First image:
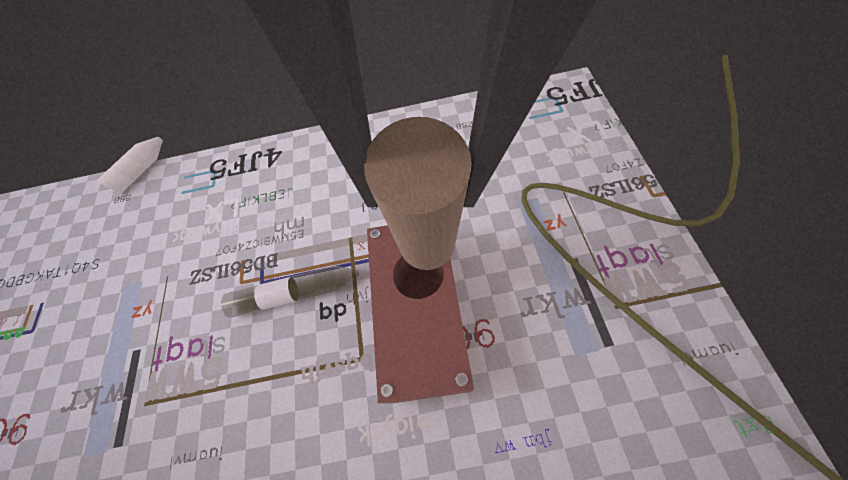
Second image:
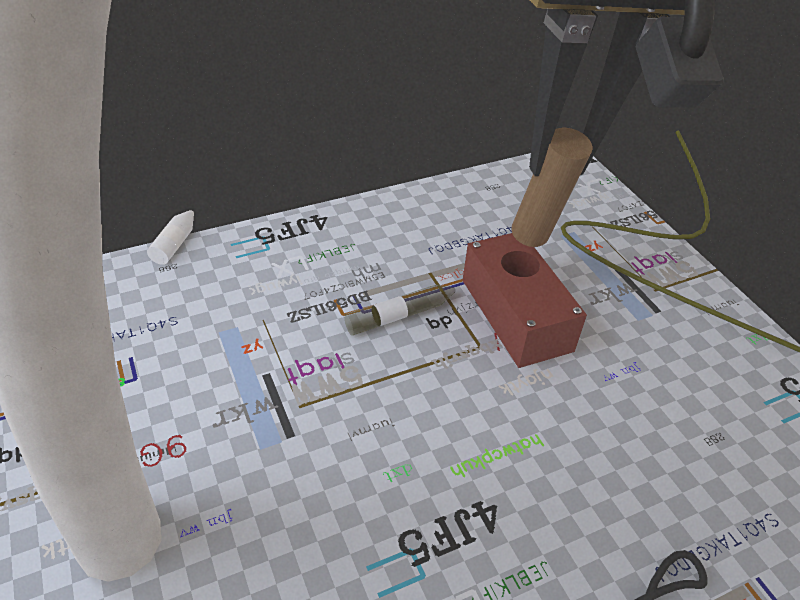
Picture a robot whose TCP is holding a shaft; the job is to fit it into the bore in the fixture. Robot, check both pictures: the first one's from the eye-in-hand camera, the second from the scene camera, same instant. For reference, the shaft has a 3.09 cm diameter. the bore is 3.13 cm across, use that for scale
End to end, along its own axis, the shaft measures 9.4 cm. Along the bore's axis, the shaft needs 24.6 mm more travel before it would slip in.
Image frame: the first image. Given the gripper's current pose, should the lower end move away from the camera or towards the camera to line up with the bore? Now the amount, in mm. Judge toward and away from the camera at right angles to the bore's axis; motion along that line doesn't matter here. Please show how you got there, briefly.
The first image: lower end at [426, 242], bore at [418, 273]
The second image: lower end at [530, 231], bore at [520, 263]
Let g be the gap along the axis, d the offset away from the first image's camera, and s the offset to the right in the first image
s ≈ 9.7 mm
In the first image it looks 14.8 mm out along the axis: 0.35 g + 0.93 d - 0.06 s = 14.8
In the second image it looks 26.4 mm out along the axis: 0.75 g + 0.48 d + 0.45 s = 26.4
Solving: g = 24.8 mm, d = 7.2 mm
Answer: towards, 7.2 mm

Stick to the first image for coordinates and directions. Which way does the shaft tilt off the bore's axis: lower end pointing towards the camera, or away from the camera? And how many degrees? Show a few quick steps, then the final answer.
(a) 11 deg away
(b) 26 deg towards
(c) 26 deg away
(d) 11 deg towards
If it were straight, the shaft would be seen about 25° from end-on
It's seen about 14° from end-on
Its tail end leans 25 - 14 = 11° towards the camera, so its lower end points away from the camera
Answer: a

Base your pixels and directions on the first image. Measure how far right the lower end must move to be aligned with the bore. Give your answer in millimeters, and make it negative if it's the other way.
-9.7
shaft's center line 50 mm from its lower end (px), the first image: [423, 212]
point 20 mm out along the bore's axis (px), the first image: [414, 261]
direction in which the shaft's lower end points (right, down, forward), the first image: [0.05, 0.27, 0.96]
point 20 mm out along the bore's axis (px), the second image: [524, 244]
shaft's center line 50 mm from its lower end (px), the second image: [550, 187]
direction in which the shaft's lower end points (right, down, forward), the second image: [-0.14, 0.56, 0.81]
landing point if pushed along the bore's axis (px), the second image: [525, 254]
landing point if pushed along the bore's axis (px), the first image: [430, 258]

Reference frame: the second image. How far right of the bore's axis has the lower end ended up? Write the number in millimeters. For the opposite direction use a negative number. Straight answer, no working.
2.2

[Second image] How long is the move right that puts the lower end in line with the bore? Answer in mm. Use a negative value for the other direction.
-2.2

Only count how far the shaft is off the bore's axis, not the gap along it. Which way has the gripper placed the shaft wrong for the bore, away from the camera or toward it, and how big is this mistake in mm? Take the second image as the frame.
Away from the camera, 11.9 mm.
